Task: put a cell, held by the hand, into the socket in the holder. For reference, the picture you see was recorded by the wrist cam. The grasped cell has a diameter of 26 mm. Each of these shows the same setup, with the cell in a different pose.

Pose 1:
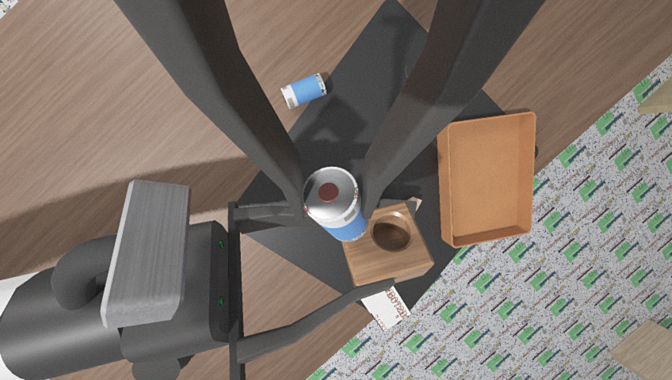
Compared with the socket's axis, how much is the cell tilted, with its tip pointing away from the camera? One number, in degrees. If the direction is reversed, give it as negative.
+11

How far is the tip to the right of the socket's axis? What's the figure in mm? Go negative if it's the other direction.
-29.5

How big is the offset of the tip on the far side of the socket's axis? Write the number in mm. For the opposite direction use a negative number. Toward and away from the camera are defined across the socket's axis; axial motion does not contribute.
-8.2
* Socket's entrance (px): (392, 230)
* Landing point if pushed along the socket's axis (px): (348, 235)
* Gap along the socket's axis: 24.3 mm

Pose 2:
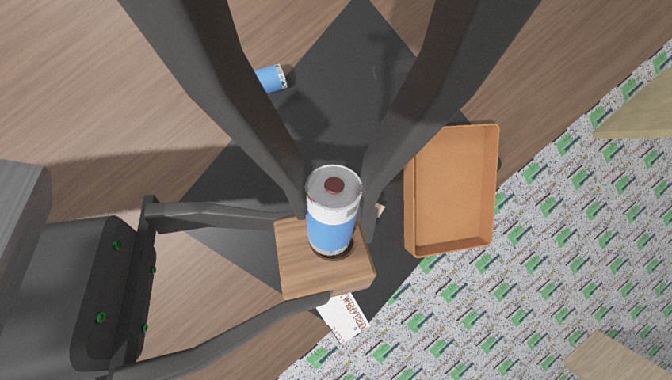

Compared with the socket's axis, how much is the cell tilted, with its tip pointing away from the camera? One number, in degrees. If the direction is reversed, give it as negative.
-3

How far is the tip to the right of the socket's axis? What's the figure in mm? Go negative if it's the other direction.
-2.4

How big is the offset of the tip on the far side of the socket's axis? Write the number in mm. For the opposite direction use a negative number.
-0.3
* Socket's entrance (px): (333, 236)
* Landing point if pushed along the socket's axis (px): (329, 237)
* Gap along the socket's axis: 3.4 mm

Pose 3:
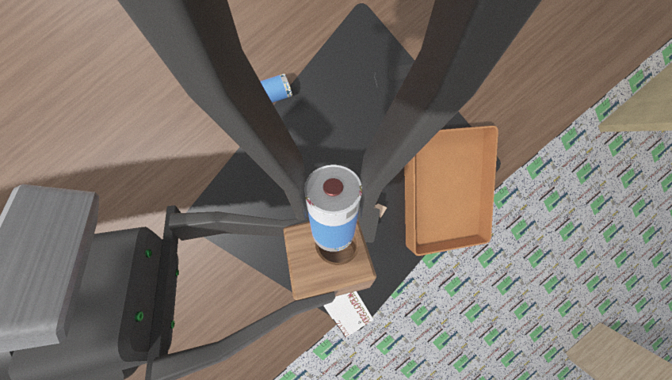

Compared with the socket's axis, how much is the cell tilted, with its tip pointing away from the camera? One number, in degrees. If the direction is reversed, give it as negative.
0

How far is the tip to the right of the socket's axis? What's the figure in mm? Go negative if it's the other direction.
-2.7

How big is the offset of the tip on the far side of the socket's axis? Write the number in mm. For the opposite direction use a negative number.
-0.1
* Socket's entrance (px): (337, 242)
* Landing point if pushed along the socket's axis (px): (333, 242)
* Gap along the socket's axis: 20.9 mm

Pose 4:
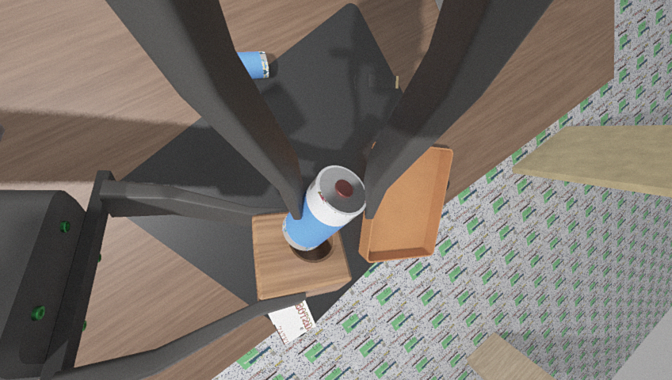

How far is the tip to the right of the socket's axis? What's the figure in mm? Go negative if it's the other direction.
-7.7
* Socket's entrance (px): (313, 238)
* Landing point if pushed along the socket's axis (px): (301, 234)
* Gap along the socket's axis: 7.2 mm

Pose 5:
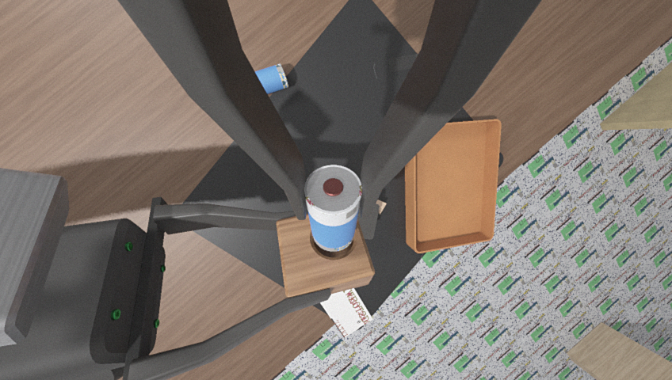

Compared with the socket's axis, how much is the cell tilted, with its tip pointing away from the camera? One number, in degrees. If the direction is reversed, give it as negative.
0

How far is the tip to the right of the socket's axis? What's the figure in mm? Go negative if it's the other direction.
0.0

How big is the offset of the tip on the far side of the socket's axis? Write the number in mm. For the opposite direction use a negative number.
0.0
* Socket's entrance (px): (333, 236)
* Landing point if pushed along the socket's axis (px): (333, 236)
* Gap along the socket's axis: 8.6 mm

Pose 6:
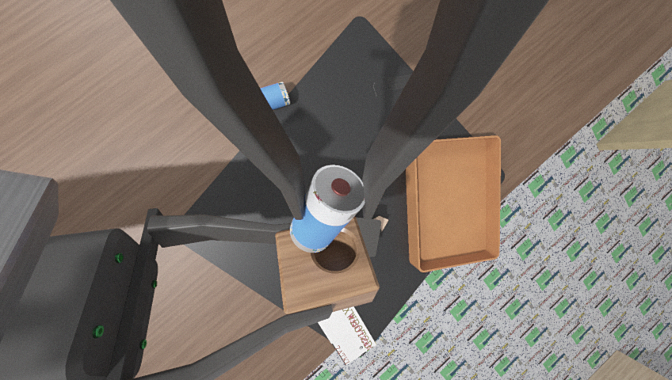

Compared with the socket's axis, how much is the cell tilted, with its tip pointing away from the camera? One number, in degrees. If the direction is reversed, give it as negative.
+5

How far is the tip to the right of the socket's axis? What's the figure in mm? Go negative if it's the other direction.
-13.7

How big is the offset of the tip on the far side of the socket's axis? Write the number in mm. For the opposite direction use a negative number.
+8.5
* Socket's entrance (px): (335, 248)
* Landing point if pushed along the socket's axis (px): (312, 238)
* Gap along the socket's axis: 8.5 mm

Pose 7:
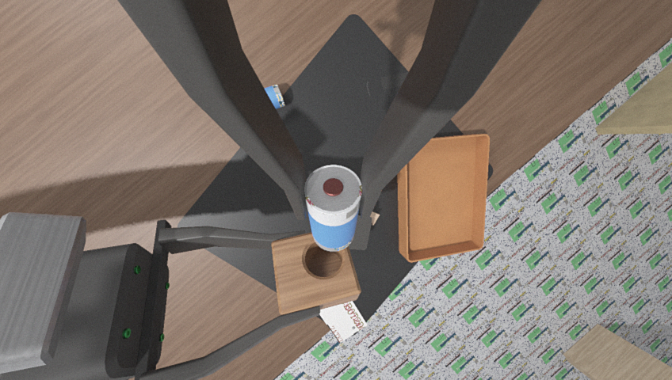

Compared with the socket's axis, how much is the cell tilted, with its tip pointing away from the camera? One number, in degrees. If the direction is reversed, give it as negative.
0

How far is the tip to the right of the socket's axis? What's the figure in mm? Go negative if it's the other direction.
+7.4

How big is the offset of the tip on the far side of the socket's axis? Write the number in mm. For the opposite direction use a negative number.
+6.6
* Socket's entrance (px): (323, 256)
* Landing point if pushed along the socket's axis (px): (333, 247)
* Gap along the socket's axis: 29.9 mm

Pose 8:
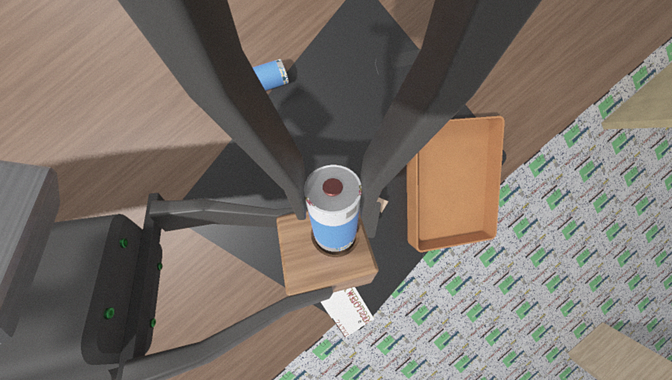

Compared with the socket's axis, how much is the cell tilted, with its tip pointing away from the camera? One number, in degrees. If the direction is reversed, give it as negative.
0

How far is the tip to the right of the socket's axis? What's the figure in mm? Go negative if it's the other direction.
-0.2

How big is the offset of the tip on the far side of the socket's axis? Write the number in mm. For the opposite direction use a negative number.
0.0
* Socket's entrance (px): (335, 232)
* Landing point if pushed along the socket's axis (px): (335, 232)
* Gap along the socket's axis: 3.1 mm
